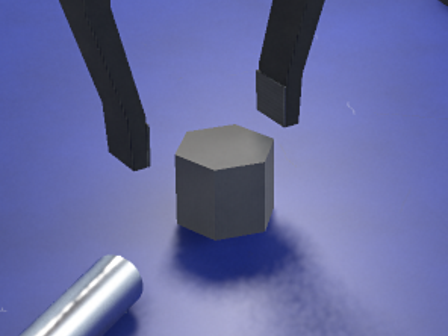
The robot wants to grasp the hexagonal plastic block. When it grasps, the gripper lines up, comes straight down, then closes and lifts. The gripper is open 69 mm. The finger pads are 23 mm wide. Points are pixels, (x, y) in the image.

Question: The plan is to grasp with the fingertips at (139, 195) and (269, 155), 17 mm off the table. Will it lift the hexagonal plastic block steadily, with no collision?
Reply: Yes
